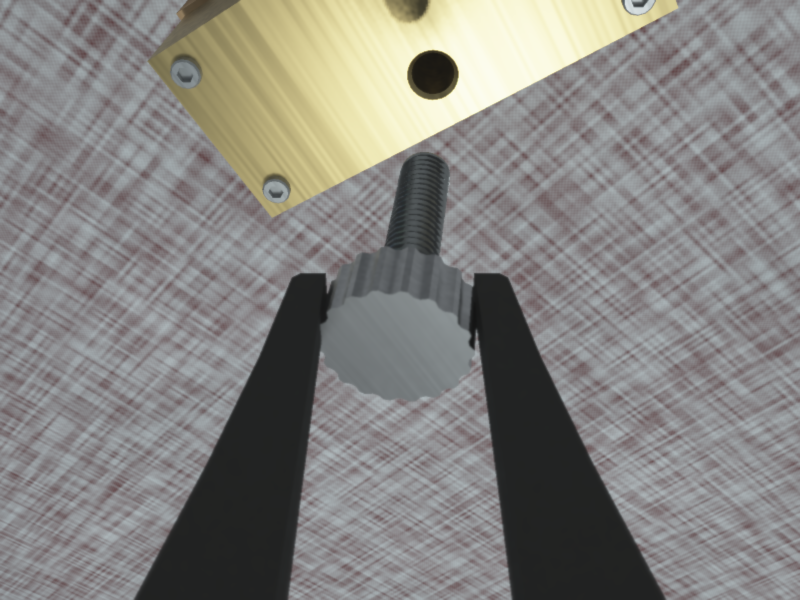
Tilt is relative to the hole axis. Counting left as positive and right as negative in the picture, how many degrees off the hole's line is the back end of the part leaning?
4.1°

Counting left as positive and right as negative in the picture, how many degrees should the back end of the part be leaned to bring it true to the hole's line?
-4.1°

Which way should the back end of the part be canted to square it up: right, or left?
It should be canted right.

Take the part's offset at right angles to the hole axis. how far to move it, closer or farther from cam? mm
closer, 1.8 mm

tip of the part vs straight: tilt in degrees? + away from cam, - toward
-4.7°

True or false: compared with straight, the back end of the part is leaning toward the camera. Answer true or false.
false
